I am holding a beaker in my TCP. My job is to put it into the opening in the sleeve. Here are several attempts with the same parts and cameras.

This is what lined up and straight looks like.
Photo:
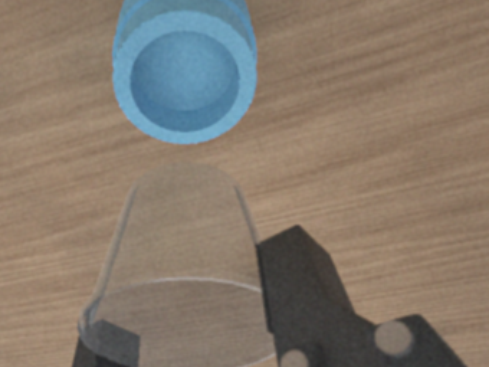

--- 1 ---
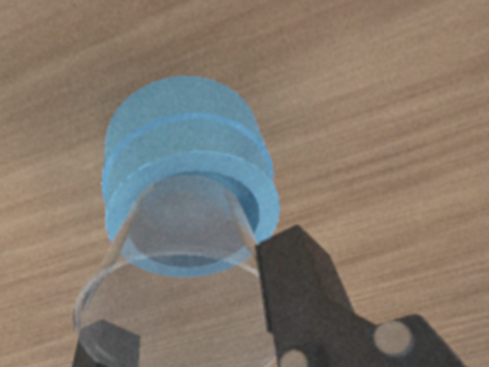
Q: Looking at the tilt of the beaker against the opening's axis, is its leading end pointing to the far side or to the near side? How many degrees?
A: 8° to the far side
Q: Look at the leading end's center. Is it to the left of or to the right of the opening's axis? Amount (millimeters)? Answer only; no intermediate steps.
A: 2.3 mm left
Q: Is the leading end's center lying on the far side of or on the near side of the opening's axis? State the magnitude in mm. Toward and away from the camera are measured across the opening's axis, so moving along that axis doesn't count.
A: 5.6 mm to the near side
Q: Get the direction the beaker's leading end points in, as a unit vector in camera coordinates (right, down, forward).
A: [0.03, -0.64, 0.77]

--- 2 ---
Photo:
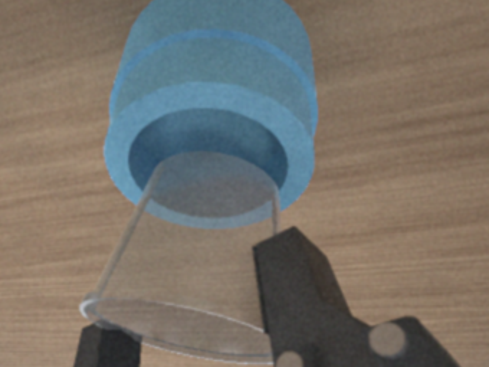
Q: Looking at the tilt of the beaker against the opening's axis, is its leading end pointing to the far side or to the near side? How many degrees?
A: 7° to the near side
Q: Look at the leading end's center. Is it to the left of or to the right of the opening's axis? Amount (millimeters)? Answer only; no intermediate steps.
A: 2.7 mm right
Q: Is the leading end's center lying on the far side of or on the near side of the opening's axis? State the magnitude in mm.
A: 4.2 mm to the far side
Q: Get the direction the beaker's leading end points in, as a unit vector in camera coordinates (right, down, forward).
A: [0.21, -0.88, 0.42]

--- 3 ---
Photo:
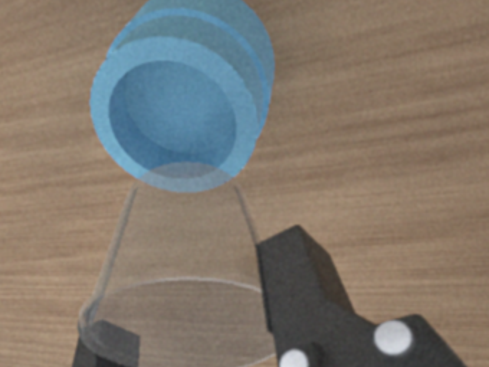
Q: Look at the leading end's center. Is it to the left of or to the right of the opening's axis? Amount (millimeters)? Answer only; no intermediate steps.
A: 13.9 mm right
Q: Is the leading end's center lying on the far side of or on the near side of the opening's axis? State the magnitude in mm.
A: 4.7 mm to the far side
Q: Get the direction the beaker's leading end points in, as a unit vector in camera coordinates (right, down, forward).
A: [0.00, -0.78, 0.62]

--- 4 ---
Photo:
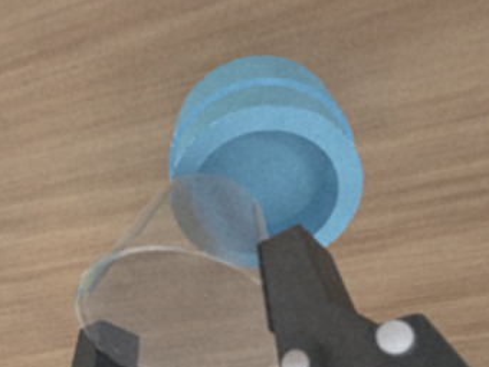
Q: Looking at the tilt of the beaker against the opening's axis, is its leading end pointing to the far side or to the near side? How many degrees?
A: 1° to the near side
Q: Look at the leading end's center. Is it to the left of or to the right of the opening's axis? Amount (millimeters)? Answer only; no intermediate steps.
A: 18.0 mm left
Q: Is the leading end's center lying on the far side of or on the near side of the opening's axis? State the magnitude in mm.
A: 5.0 mm to the far side
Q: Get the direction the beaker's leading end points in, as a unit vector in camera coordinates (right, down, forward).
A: [0.20, -0.63, 0.75]

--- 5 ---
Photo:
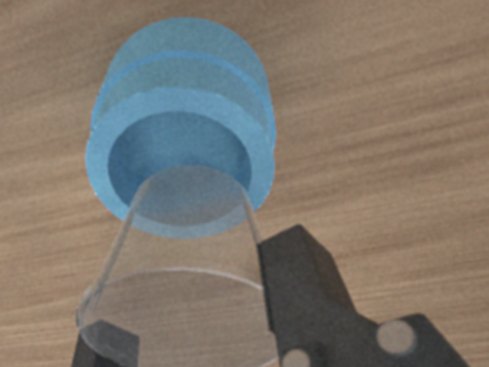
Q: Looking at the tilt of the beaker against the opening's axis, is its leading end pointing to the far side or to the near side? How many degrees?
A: 0°
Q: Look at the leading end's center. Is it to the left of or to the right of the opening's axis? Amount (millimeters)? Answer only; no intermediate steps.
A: 4.7 mm right
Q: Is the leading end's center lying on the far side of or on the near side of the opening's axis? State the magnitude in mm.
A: 6.4 mm to the far side
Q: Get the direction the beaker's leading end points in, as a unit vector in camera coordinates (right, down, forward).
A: [0.06, -0.74, 0.67]

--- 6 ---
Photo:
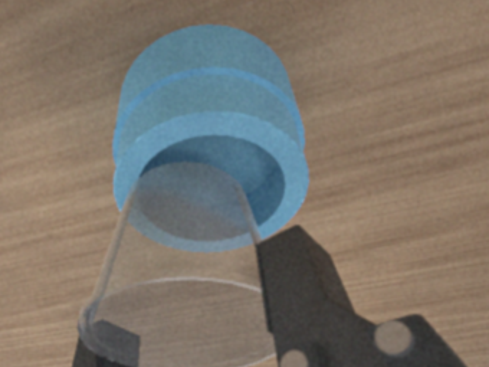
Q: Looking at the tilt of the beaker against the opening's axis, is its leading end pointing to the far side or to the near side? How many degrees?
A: 0°
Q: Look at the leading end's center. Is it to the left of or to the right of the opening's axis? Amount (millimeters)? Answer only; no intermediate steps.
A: 7.4 mm left
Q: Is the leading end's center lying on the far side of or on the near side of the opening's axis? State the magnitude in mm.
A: 2.3 mm to the far side
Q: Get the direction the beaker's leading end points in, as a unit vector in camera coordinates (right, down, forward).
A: [0.00, -0.78, 0.62]

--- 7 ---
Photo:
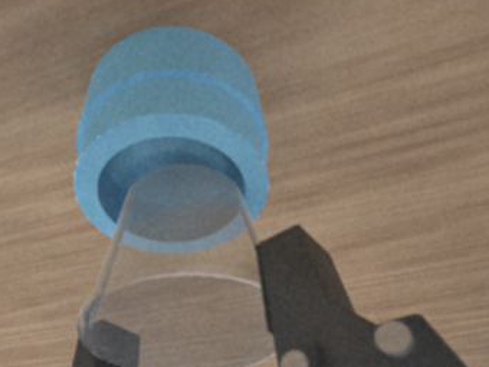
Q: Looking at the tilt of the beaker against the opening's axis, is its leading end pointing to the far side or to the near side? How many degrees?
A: 2° to the far side
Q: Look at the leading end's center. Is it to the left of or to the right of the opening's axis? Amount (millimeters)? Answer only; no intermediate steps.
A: 3.9 mm right
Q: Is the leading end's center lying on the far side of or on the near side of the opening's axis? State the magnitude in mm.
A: 3.4 mm to the far side
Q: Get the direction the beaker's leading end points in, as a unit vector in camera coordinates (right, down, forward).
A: [-0.01, -0.76, 0.65]
